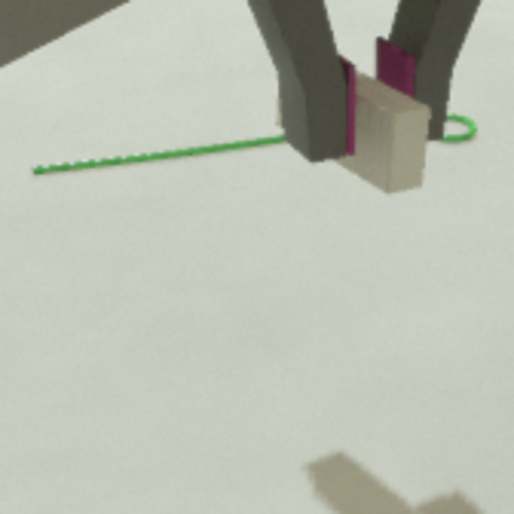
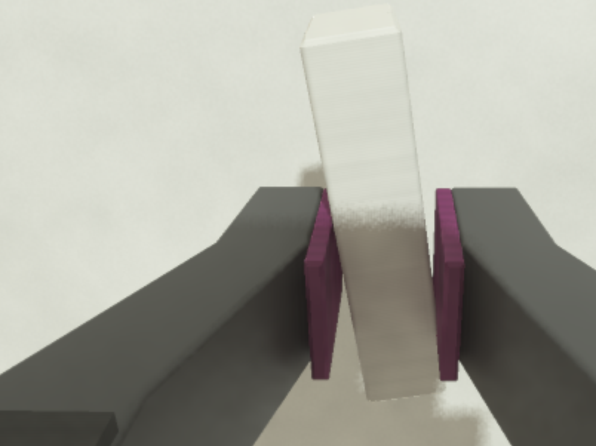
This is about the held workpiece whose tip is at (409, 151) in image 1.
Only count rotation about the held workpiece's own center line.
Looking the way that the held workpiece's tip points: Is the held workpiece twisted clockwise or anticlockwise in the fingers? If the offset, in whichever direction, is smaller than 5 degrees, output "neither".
neither
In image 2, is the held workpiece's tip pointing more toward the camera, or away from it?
away
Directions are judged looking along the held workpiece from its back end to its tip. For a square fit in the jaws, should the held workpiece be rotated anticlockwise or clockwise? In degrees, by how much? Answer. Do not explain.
3 degrees clockwise
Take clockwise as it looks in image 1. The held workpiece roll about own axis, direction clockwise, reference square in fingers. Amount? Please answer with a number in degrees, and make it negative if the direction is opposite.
3
